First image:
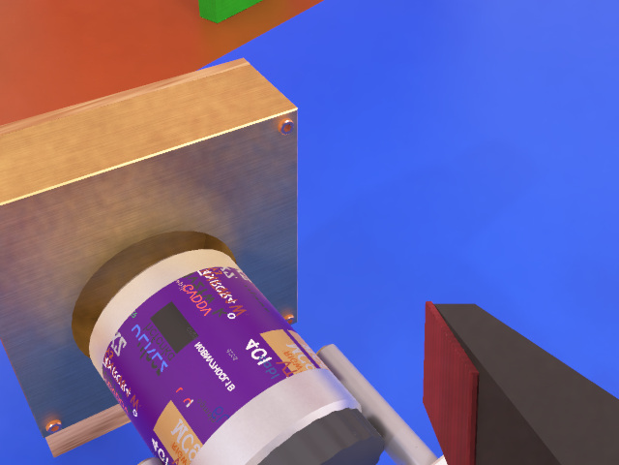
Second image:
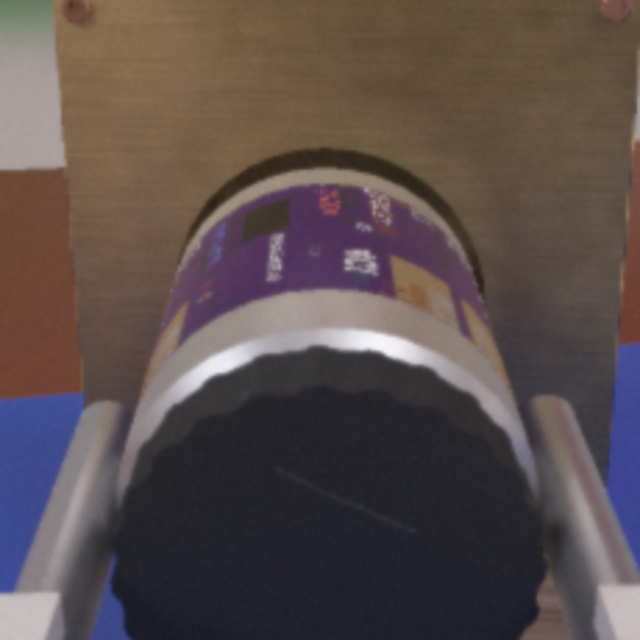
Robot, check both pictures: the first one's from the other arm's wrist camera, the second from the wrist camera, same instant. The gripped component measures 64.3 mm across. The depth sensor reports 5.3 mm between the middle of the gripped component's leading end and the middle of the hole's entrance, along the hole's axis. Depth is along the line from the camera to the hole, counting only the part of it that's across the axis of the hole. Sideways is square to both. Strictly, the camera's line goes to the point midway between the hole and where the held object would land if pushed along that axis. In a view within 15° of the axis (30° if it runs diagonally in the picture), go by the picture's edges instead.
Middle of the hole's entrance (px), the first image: (159, 302)
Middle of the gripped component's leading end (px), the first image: (165, 311)
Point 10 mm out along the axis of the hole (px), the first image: (170, 319)
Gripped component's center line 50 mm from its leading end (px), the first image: (239, 407)
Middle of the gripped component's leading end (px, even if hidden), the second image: (324, 311)
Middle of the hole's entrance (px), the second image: (327, 304)
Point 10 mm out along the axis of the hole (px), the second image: (321, 318)
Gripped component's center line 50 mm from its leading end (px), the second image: (326, 429)
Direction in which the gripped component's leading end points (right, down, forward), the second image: [0.00, -0.43, 0.90]
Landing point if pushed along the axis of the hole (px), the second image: (327, 304)
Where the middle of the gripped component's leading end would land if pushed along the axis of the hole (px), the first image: (159, 302)
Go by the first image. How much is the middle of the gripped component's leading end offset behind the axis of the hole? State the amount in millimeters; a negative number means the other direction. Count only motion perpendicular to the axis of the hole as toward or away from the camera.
0.0
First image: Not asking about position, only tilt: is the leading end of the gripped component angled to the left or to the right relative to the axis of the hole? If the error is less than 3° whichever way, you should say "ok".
Left
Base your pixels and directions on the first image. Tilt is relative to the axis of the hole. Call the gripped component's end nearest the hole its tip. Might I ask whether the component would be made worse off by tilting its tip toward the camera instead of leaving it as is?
Yes
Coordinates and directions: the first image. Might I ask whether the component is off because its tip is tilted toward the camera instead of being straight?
Yes
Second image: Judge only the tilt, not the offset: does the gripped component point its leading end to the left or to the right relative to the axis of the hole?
Left
